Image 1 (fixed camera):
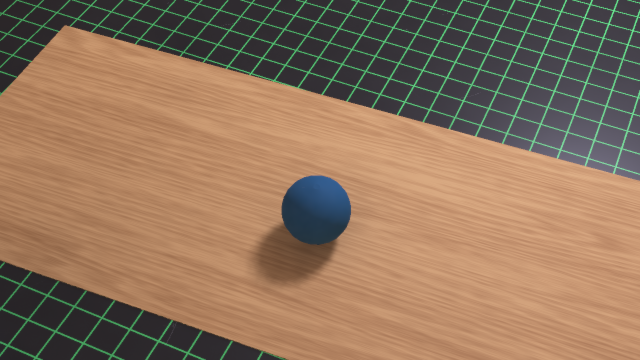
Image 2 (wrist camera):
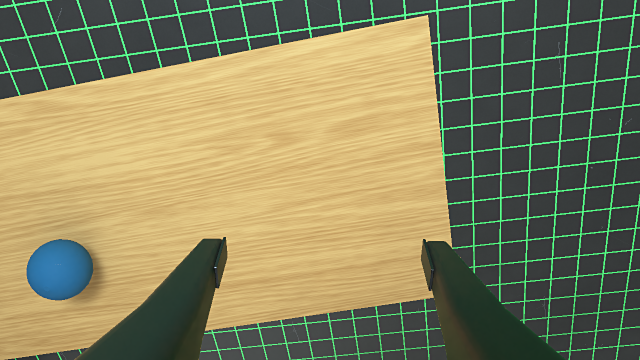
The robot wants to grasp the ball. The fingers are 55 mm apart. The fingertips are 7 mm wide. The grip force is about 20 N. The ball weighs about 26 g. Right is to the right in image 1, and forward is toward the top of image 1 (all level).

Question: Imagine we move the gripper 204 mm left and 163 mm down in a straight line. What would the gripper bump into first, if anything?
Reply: Nothing
